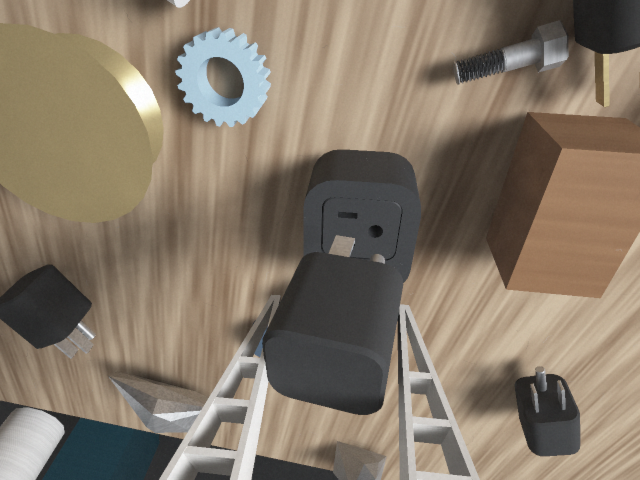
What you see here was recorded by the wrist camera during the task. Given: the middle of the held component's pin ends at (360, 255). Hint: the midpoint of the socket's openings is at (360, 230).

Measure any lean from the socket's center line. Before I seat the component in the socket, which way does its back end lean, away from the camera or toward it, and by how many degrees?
Away from the camera, by 2 degrees.

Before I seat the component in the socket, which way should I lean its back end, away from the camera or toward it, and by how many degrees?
Toward the camera, by 2 degrees.
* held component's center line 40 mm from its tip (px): (330, 349)
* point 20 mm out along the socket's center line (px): (358, 262)
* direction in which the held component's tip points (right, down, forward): [0.27, -0.59, 0.76]
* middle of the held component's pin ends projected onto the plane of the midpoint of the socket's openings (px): (361, 218)

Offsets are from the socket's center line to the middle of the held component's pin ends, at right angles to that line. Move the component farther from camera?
Yes
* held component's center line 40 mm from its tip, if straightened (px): (356, 350)
